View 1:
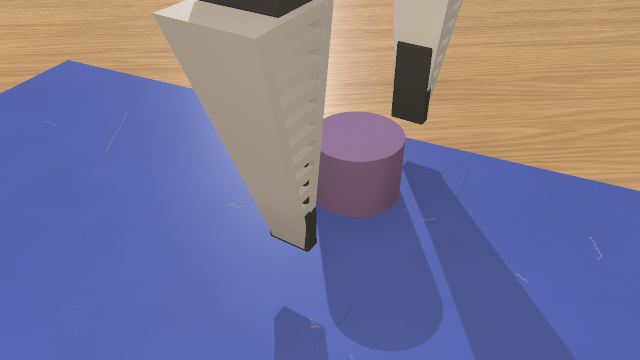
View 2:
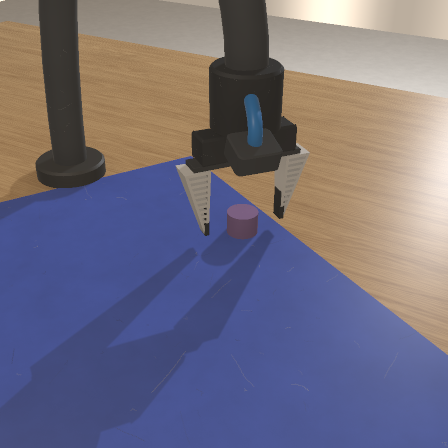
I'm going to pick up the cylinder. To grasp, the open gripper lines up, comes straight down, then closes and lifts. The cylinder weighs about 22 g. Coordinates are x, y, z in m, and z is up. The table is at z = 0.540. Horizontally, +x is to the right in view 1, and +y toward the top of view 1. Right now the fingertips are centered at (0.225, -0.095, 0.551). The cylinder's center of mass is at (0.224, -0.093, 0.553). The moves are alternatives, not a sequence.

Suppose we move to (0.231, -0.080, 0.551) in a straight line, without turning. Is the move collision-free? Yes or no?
Yes

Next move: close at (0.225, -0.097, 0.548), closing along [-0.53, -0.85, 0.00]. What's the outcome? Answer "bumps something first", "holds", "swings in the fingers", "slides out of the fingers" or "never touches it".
holds

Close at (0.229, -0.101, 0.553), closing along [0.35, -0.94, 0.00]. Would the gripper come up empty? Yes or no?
No

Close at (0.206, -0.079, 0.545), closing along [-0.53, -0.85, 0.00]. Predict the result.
A finger catches its edge, and pushes it aside.

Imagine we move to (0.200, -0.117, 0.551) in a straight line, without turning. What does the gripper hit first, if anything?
The cylinder

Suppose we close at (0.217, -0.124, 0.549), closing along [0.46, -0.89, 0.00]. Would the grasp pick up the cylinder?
No
